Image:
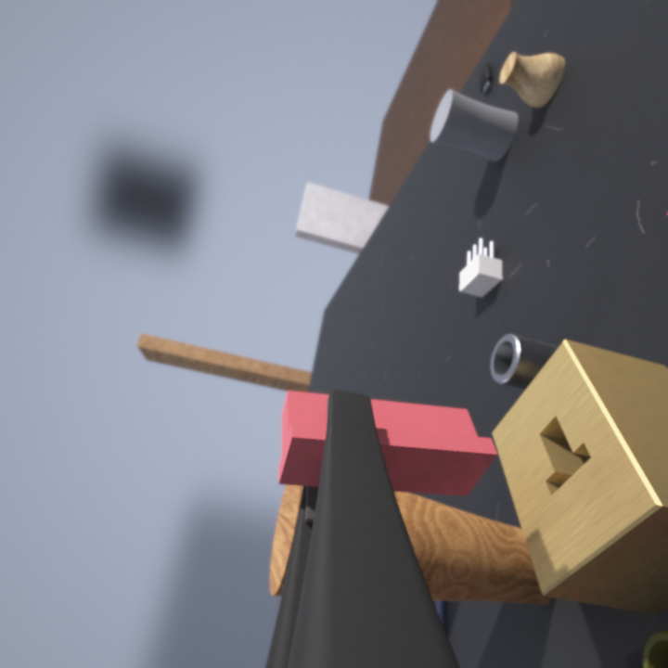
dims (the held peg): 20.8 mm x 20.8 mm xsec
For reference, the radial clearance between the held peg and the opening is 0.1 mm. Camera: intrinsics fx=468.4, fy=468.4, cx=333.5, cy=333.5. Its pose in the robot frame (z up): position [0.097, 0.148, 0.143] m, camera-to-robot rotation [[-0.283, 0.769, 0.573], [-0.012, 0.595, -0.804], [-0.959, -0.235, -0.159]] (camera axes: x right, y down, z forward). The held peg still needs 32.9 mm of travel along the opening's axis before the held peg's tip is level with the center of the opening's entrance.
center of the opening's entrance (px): (558, 449)
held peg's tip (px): (470, 446)
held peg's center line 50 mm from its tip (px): (308, 432)
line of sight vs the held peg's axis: 60.7°
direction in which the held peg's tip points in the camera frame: [0.97, 0.13, 0.21]
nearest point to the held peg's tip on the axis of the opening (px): (466, 429)
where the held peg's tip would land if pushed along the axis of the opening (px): (565, 466)
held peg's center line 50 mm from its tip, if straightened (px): (311, 412)
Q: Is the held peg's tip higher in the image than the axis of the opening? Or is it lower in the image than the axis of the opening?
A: lower
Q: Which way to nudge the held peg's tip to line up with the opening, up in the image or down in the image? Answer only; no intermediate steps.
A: up
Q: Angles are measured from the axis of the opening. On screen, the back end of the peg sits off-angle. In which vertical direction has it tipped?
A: Down
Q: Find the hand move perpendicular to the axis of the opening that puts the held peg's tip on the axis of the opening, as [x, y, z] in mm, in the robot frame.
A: [-0.2, -6.7, 0.0]
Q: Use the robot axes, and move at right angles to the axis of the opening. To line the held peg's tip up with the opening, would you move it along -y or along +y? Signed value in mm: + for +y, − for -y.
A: -7
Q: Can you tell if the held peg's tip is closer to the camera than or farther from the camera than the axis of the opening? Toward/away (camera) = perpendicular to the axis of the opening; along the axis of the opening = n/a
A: closer
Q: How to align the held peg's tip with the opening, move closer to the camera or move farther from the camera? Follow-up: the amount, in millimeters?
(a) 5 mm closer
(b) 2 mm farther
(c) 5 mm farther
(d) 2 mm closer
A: c
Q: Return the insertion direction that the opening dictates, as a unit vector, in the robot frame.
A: [0.00, 0.00, -1.00]
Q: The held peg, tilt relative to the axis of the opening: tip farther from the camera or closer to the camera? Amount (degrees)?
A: farther, 2.0°
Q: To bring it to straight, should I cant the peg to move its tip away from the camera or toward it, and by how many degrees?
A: Tip toward the camera, 2.0°
